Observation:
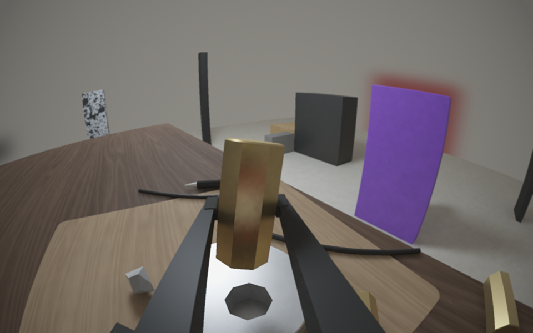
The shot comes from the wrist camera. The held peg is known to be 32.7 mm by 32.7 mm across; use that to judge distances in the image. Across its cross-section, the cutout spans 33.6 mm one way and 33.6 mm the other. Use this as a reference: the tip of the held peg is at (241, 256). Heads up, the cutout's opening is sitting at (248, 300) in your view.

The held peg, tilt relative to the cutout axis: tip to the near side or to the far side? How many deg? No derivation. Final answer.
near side, 12°
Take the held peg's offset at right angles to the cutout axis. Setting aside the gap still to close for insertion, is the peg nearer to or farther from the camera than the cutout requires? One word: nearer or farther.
farther
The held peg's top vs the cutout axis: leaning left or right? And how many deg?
right, 9°
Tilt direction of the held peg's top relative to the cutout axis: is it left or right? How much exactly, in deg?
right, 9°
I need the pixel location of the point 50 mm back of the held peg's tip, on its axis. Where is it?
(249, 181)
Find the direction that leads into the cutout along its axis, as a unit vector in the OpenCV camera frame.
[0.00, 0.93, 0.38]
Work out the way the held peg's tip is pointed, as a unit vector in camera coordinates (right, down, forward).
[-0.13, 0.98, 0.16]
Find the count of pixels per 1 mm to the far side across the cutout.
1.0
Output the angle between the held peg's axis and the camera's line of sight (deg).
59°
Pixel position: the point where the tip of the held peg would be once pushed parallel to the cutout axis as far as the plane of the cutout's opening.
(245, 294)
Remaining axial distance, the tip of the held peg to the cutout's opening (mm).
41.9 mm
